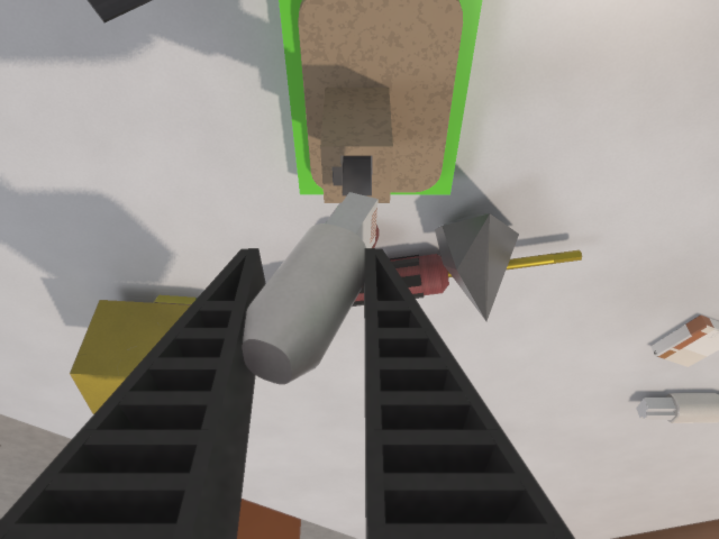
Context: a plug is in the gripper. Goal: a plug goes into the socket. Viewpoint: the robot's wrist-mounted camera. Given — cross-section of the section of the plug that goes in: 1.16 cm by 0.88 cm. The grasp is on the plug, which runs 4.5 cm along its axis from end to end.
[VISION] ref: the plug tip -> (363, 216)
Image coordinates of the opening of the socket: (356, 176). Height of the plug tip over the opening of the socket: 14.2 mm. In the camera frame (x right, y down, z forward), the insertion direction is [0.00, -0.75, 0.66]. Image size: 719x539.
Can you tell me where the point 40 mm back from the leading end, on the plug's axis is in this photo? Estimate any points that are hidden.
(280, 341)

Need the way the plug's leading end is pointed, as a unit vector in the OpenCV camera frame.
[0.36, -0.60, 0.72]

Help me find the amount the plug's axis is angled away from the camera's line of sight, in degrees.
39°

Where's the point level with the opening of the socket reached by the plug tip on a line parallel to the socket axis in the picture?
(362, 176)

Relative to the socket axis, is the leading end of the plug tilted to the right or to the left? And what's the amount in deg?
right, 21°

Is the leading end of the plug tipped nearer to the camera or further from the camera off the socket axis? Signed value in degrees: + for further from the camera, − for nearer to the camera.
9

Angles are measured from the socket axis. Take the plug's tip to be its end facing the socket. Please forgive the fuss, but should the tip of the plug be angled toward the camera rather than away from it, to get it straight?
Yes

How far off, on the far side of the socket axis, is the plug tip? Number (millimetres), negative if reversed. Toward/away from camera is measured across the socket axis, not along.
0

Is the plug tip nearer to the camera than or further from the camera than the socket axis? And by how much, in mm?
0 mm
